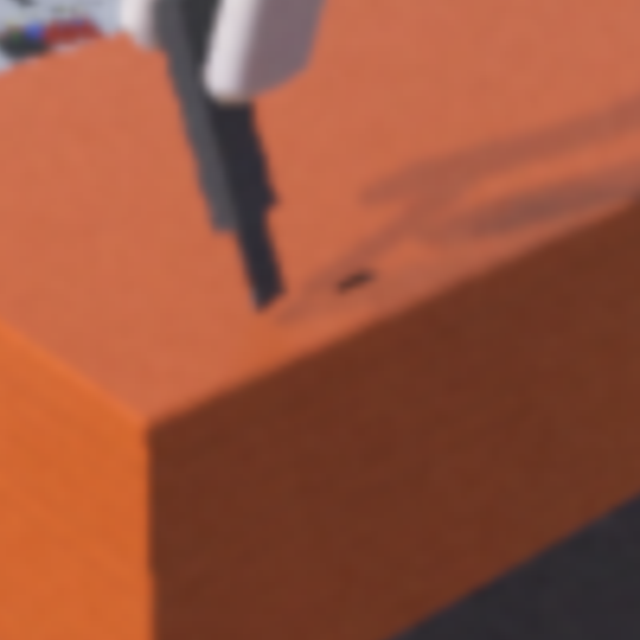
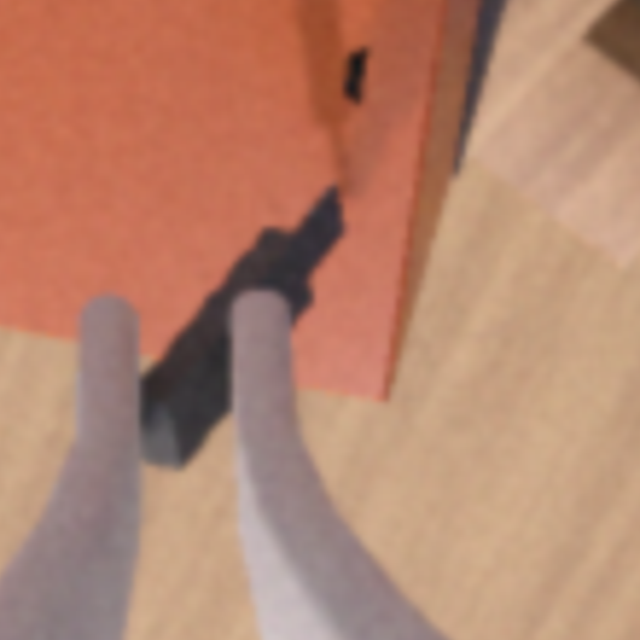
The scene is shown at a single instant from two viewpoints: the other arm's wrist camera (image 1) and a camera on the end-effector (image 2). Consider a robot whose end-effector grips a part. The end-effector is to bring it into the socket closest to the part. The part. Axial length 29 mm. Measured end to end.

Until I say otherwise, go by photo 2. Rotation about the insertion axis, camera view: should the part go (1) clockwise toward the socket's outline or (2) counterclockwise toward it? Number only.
1
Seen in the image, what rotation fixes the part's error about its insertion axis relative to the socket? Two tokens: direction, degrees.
clockwise 15
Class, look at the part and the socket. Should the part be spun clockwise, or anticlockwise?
clockwise
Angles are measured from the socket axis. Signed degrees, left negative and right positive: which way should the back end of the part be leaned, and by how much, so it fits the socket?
+13°
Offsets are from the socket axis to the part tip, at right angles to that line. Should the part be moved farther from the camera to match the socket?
No
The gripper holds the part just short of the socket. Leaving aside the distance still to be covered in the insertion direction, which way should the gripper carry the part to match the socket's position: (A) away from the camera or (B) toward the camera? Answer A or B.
B
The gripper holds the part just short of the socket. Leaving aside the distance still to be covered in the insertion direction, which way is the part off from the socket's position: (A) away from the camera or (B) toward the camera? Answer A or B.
A
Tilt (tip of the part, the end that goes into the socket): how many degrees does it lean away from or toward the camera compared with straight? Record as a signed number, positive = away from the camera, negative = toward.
-9°
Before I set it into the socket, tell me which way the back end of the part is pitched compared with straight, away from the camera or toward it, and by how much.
Away from the camera by 9°
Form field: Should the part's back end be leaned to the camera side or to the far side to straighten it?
The back end should be leaned 9° to the camera side.
